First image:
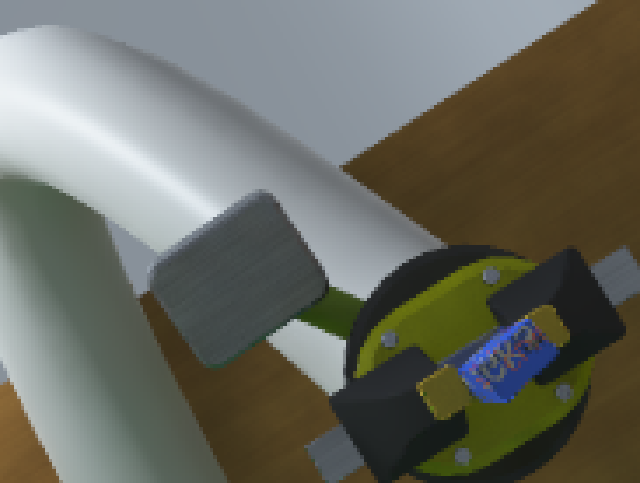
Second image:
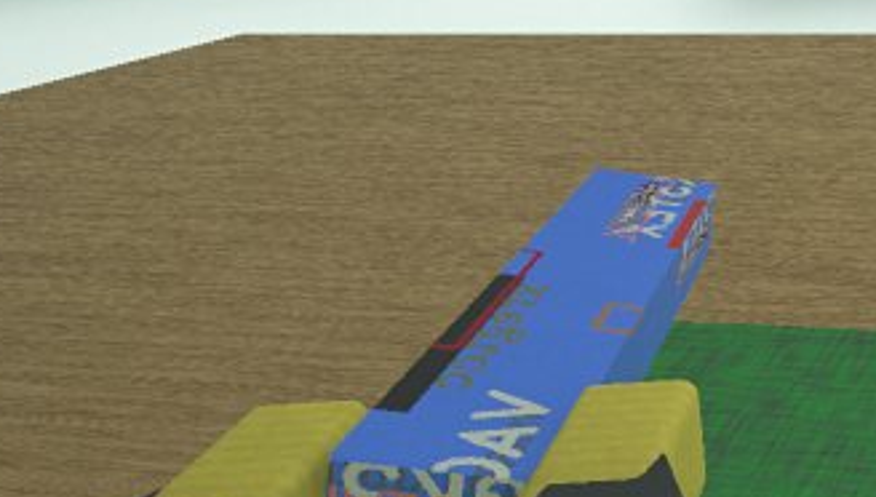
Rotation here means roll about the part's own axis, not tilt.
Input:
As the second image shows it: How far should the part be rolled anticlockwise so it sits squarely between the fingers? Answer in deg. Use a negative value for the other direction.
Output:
+11
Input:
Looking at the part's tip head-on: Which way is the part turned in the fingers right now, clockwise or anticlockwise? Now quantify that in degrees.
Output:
anticlockwise, 11 degrees
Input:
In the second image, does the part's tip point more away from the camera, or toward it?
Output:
away
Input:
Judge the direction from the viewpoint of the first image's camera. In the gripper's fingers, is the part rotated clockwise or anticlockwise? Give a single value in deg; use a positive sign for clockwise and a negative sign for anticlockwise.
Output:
-11
